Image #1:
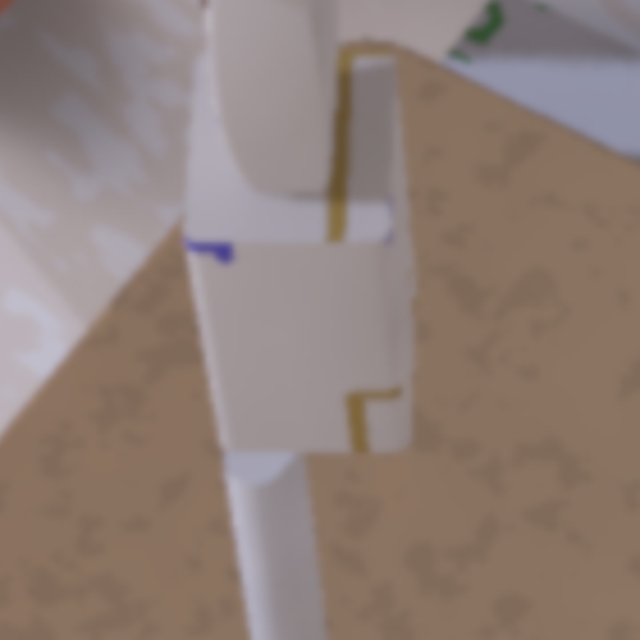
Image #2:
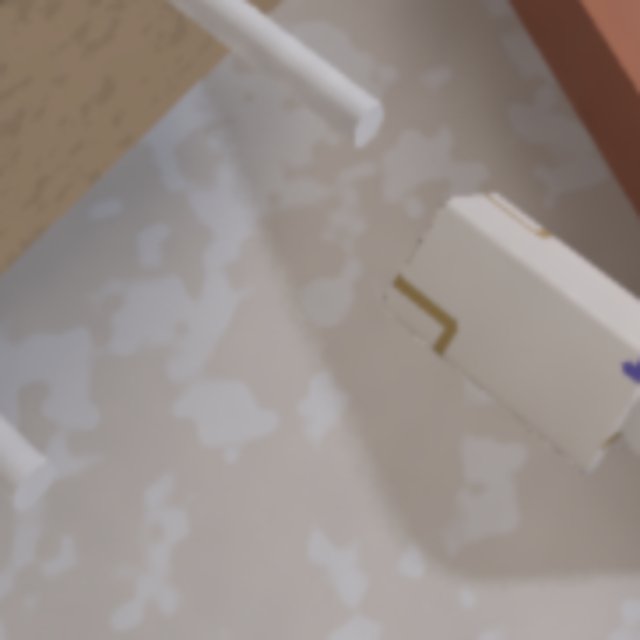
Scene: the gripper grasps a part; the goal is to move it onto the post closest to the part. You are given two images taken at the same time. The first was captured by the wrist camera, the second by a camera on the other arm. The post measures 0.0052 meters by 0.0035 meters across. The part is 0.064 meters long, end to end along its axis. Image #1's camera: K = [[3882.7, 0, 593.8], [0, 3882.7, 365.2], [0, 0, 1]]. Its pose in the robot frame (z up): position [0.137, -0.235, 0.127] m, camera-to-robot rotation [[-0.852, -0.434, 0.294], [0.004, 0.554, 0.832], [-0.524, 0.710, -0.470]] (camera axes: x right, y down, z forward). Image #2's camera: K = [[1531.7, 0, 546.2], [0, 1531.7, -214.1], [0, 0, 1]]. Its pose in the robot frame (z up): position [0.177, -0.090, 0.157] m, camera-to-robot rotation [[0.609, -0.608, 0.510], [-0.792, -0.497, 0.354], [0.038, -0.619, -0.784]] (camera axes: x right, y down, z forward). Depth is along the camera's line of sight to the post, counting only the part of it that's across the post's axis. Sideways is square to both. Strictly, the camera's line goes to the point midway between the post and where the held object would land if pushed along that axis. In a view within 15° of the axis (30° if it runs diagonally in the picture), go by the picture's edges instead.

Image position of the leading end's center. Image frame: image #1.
(319, 362)
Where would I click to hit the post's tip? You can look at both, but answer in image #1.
(263, 448)
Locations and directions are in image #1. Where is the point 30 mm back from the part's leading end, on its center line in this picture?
(275, 26)
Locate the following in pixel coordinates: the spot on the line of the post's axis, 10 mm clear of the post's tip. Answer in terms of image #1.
(249, 352)
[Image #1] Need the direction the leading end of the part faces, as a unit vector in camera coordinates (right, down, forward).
[0.01, 0.54, 0.84]
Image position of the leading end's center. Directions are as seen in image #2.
(438, 247)
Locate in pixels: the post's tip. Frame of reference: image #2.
(368, 125)
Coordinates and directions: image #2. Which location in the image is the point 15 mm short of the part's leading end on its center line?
(585, 361)
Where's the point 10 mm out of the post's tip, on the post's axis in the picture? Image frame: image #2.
(458, 194)
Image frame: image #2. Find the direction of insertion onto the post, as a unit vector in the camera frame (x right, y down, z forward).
[-0.79, -0.50, 0.35]
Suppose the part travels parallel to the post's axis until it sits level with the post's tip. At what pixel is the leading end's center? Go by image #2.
(335, 165)
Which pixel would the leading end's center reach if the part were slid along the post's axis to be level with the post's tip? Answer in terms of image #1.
(332, 472)
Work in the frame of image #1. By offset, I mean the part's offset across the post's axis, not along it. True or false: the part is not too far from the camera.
True
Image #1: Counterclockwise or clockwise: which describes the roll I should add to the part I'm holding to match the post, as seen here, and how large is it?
Clockwise, 32°.
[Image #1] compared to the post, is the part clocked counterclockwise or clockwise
counterclockwise
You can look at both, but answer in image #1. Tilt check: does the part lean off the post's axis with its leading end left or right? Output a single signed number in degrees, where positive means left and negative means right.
-1
